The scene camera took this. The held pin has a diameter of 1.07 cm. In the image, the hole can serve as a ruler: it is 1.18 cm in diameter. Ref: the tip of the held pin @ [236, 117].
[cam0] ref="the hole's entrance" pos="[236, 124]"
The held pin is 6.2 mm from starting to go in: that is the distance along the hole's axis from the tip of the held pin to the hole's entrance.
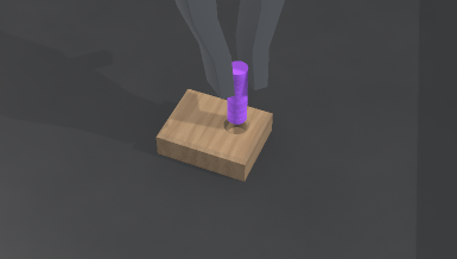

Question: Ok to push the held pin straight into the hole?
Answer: Yes. It's lined up and straight, so slide it straight in.
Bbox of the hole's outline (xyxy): [226, 117, 247, 132]
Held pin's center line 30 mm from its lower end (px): [237, 76]
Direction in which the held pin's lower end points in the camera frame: [0.03, 0.66, 0.75]
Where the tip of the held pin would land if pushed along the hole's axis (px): [236, 125]
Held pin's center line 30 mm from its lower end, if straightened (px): [237, 76]
